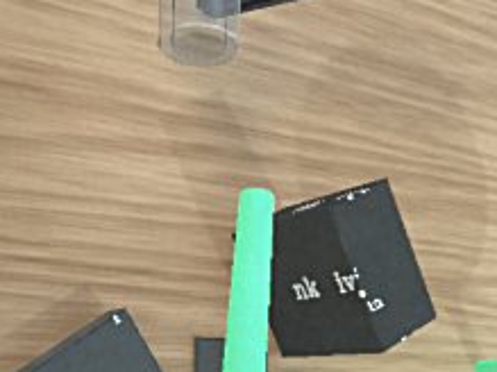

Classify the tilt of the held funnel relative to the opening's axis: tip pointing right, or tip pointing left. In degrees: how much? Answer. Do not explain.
Right, 4°
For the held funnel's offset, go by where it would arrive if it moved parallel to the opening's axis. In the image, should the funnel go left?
Yes
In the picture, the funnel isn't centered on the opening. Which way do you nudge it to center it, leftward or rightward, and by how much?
Leftward, 9.9 mm
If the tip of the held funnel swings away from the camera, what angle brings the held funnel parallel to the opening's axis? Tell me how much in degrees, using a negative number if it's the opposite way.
-4
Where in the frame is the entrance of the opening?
(199, 47)
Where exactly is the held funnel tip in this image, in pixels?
(256, 195)
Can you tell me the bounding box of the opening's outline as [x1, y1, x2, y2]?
[171, 33, 226, 61]
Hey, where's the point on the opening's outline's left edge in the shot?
(171, 47)
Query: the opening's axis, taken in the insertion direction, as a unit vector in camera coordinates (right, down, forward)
[0.00, -0.99, 0.12]
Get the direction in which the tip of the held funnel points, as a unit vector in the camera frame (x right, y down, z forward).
[0.07, -0.98, 0.19]
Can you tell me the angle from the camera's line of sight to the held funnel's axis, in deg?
66°
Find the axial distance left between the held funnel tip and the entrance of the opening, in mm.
26.3 mm
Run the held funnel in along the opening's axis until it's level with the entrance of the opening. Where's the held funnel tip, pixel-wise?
(257, 47)
